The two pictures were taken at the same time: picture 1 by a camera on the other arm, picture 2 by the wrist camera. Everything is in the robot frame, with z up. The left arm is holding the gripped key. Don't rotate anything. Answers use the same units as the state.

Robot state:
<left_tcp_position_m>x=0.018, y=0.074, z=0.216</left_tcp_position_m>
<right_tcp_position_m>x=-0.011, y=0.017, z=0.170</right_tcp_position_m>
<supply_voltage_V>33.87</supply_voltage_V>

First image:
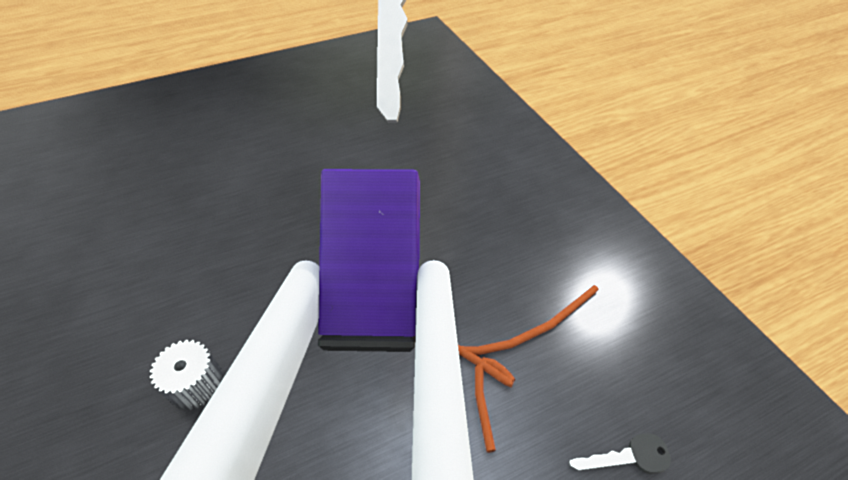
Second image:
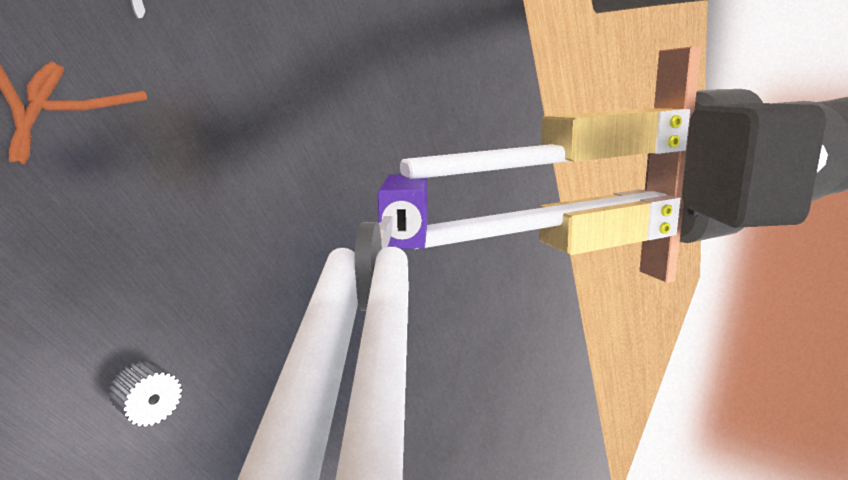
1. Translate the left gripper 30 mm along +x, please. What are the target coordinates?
x=0.048, y=0.074, z=0.216
